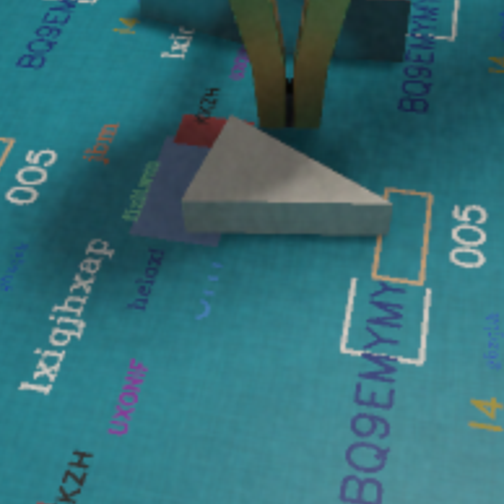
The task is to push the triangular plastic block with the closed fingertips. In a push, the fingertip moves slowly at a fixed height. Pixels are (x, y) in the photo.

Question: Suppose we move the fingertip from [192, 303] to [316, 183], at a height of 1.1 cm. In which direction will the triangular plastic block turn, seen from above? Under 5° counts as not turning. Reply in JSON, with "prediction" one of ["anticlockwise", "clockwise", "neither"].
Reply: {"prediction": "anticlockwise"}
